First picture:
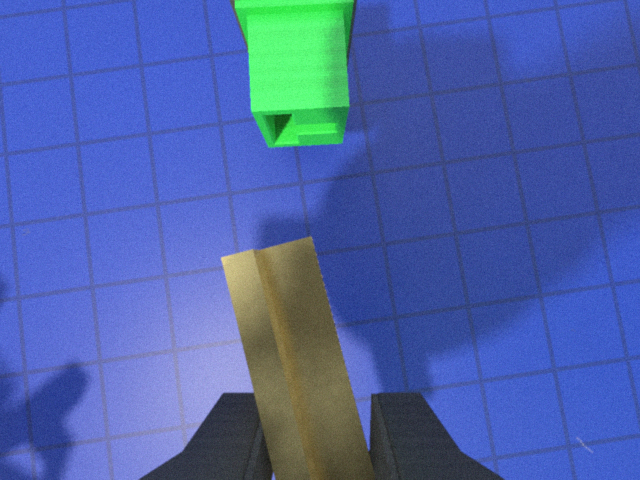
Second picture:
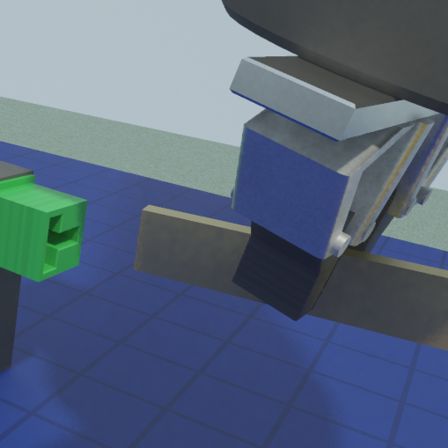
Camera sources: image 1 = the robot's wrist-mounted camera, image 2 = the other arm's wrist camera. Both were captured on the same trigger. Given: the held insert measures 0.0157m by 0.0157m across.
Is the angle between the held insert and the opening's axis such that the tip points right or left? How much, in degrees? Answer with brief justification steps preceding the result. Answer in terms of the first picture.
Tip at (273, 247)
30 mm back along its center line: (312, 398)
If it were straight, that would be at (280, 403)
The difference has a component of 31.8 px right
At about 5.25 px/mm, that's 31.8 / 5.25 = 6.1 mm
Its rear end leans asin(6.1 / 30) = 12° that way, so its tip points left
=> 12° left
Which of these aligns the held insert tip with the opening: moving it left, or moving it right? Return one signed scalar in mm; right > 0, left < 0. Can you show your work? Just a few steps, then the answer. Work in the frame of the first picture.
Tip at (273, 247), opening at (303, 129)
Gap along the axis ≈ 28.9 mm
Pushed straight in, it lands at (266, 105)
Its miss has a component of 35.4 px left
Scale that way ≈ 4.47 px/mm
Offset = 35.4 / 4.47 = 7.9 mm
=> 7.9
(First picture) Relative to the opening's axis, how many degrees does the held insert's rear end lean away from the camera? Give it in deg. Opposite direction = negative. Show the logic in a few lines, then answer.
If it were straight, the held insert would be seen about 88° from end-on
It's seen about 86° from end-on
Its rear end leans 88 - 86 = 2° toward the camera, so its tip points away from the camera
=> -2
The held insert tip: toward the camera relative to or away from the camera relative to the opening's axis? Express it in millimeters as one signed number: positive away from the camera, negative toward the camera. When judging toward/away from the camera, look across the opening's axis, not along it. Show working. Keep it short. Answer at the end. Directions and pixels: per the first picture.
The first picture: tip at (273, 247), opening at (303, 129)
The second picture: tip at (146, 232), opening at (63, 240)
Let g be the gap along the axis, d the offset away from the first picture's camera, and s the offset to the right in the first picture
s ≈ -7.9 mm
In the first picture it looks 21.6 mm out along the axis: 0.92 g + 0.4 d + 0.02 s = 21.6
In the second picture it looks -9.0 mm across the axis (down is positive): 0.96 d - 0.29 s = -9.0
Solving: g = 28.8 mm, d = -11.8 mm
=> -11.8
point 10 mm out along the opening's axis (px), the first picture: (305, 169)
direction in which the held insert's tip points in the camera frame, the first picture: [-0.26, -0.96, 0.06]
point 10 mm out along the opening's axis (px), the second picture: (92, 250)
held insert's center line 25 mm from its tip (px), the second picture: (245, 255)
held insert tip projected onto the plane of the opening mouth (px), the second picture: (55, 202)
